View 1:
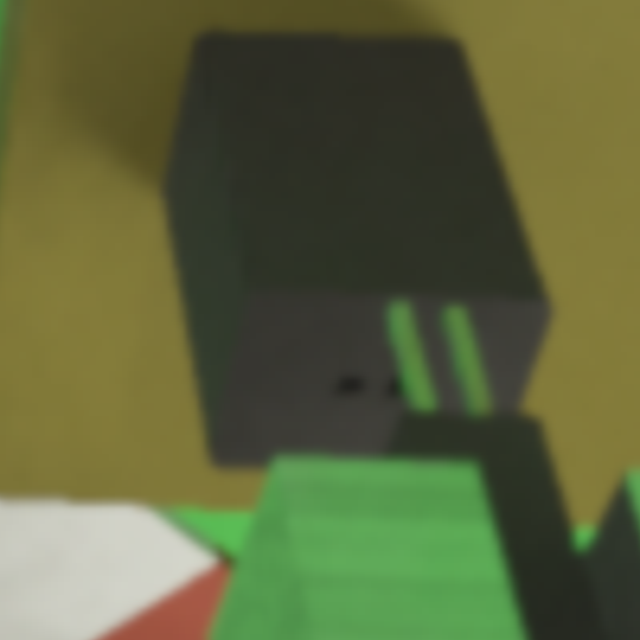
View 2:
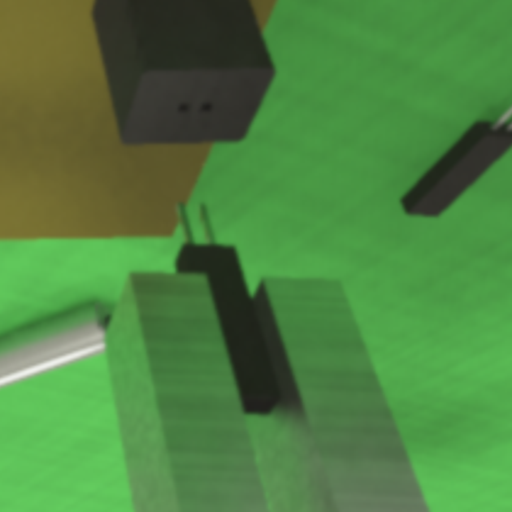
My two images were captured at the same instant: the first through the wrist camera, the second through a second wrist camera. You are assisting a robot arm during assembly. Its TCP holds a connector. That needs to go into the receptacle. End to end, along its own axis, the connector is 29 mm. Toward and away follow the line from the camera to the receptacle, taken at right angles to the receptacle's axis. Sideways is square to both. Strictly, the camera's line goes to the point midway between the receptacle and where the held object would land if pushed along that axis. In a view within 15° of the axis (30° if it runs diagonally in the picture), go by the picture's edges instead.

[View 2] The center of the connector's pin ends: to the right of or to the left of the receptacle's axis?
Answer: left

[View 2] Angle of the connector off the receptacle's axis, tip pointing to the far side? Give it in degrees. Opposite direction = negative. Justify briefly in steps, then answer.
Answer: If it were straight, the connector would be seen about 54° from end-on
It's seen about 48° from end-on
Its tail end leans 54 - 48 = 6° to the near side, so its tip points to the far side
Answer: 6

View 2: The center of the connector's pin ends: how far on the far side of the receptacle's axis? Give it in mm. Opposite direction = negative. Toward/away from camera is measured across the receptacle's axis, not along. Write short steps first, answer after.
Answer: View 2: tip at [190, 205], receptacle at [195, 108]
View 1: tip at [424, 310], receptacle at [375, 388]
Let g be the gap along the axis, d the offset away from view 2's camera, and s the offset to the right in view 2
s ≈ -3.4 mm
In view 2 it looks 11.3 mm out along the axis: 0.76 g + 0.65 d + 0.01 s = 11.3
In view 1 it looks -3.1 mm out along the axis: 0.68 g - 0.73 d + 0.03 s = -3.1
Solving: g = 6.3 mm, d = 10.0 mm
Answer: 10.0

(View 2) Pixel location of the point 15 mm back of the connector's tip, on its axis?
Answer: [216, 299]

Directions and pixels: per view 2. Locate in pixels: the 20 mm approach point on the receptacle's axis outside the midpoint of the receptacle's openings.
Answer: [235, 244]

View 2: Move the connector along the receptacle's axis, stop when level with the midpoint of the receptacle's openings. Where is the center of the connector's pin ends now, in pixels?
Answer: [179, 165]

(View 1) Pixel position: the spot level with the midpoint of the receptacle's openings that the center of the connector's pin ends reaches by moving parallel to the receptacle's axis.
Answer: [401, 227]

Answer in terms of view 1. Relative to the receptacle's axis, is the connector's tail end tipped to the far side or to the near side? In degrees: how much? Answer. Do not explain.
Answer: far side, 7°

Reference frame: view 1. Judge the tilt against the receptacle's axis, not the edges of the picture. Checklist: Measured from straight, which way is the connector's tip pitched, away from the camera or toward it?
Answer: The tip is pitched 7° toward the camera.
